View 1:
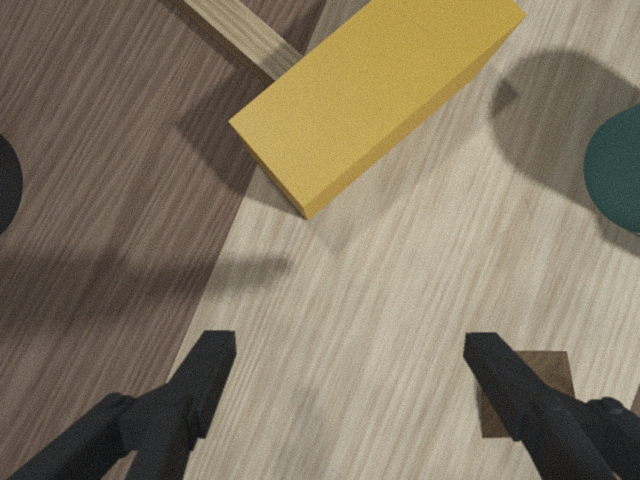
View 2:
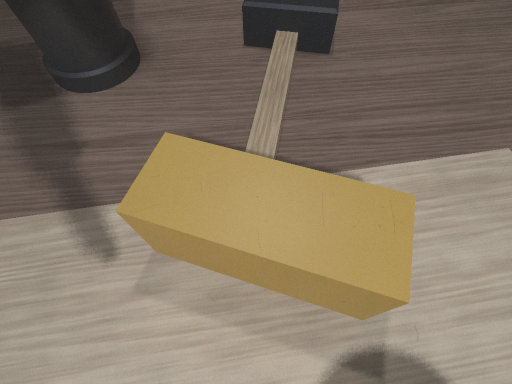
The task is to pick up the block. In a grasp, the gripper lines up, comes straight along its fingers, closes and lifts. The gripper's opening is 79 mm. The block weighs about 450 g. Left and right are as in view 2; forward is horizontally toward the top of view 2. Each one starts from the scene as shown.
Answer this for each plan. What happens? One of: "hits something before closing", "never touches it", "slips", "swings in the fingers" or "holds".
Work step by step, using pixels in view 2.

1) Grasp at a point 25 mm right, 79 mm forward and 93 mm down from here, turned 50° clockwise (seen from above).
Open fingertips: (110, 247) and (167, 154)
Their height above the table: 16 mm
Way in: clear.
Between the pads: nothing. They close 18 mm to the side of it.
Answer: never touches it

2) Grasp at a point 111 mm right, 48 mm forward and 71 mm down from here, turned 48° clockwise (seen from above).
Open fingertips: (241, 290) and (279, 169)
Their height above the table: 39 mm
Way in: clear.
The fingers overlap it by 29 mm from their tips.
Width at the pads: 54 mm
Once gripped, the pads press on it head-on.
Weight: about 450 g
Center of mass: (265, 227)
The pads can hold that.
Answer: holds

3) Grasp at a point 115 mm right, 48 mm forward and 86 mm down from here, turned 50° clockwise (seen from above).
Open fingertips: (248, 294) and (286, 182)
Their height above the table: 23 mm
Way in: clear.
The fingers overlap it by 46 mm from their tips.
Width at the pads: 54 mm
Once gripped, the pads press on it head-on.
Weight: about 450 g
Center of mass: (265, 227)
The pads can hold that.
Answer: holds

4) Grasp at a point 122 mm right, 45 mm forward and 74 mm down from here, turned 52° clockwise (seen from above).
Open fingertips: (256, 294) and (300, 177)
Their height above the table: 35 mm
Way in: clear.
The fingers overlap it by 33 mm from their tips.
Width at the pads: 55 mm
Once gripped, the pads press on it head-on.
Weight: about 450 g
Center of mass: (265, 227)
The pads can hold that.
Answer: holds

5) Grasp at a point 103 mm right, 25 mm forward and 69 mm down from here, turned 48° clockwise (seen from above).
Open fingertips: (224, 340) and (269, 200)
Their height above the table: 40 mm
Way in: a finger hits the block at (247, 169).
Answer: hits something before closing

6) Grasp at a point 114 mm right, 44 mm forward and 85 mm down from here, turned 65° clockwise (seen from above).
Open fingertips: (230, 293) and (299, 192)
Their height above the table: 24 mm
Way in: clear.
The fingers overlap it by 45 mm from their tips.
Width at the pads: 62 mm
Once gripped, the pads press on it about 15° from head-on.
Weight: about 450 g
Center of mass: (265, 227)
The pads can hold that.
Answer: holds

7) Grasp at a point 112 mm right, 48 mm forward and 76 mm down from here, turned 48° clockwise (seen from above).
Open fingertips: (244, 291) and (280, 174)
Their height above the table: 33 mm
Way in: clear.
The fingers overlap it by 36 mm from their tips.
Width at the pads: 54 mm
Once gripped, the pads press on it head-on.
Weight: about 450 g
Center of mass: (265, 227)
The pads can hold that.
Answer: holds

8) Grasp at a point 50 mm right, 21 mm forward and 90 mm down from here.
Open fingertips: (140, 225) and (189, 341)
Their height above the table: 20 mm
Way in: clear.
The fingers overlap it by 12 mm from their tips.
They meet a corner or a slope.
That's too steep for friction to hold.
Answer: slips
